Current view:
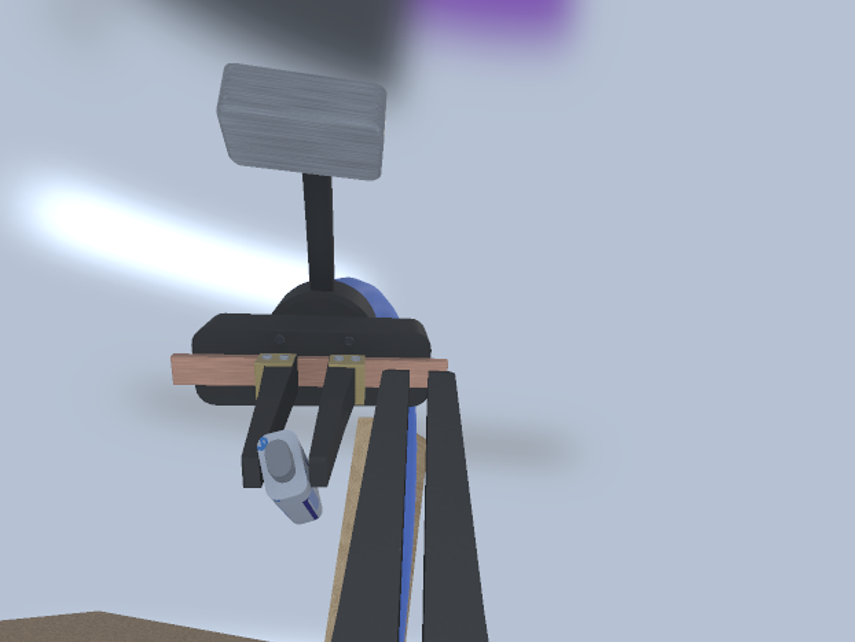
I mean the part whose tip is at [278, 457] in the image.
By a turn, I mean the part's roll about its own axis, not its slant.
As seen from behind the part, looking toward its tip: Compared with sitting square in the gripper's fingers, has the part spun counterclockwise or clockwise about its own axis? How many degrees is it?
Clockwise, 15 deg
